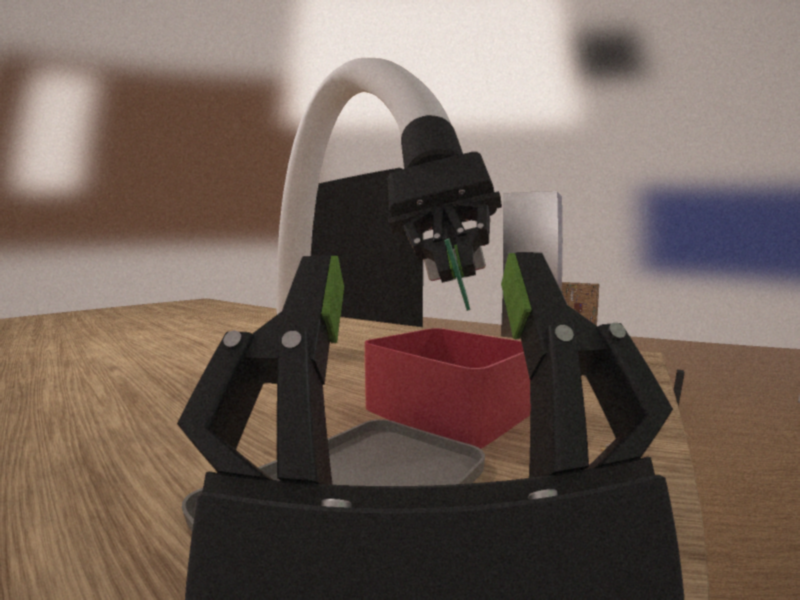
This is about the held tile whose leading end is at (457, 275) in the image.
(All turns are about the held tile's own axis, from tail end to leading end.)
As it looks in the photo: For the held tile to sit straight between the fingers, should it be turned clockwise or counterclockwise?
clockwise

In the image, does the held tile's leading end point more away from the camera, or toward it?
toward

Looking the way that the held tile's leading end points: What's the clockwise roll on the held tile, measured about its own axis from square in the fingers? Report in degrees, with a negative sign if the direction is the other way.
5

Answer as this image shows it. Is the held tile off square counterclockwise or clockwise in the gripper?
counterclockwise
